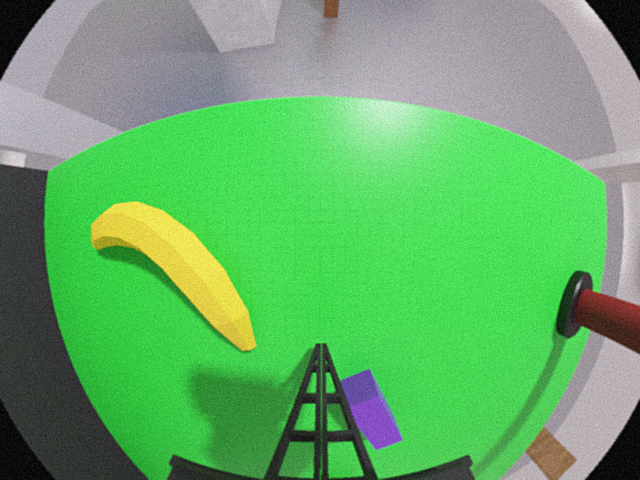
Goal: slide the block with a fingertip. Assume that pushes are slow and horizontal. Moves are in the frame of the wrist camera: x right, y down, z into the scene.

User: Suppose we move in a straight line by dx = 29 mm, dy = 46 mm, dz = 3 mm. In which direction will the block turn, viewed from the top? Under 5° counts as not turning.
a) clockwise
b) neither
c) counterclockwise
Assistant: b

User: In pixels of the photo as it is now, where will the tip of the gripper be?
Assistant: (359, 393)

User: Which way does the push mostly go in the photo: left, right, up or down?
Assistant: down

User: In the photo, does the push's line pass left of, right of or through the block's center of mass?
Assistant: Through it
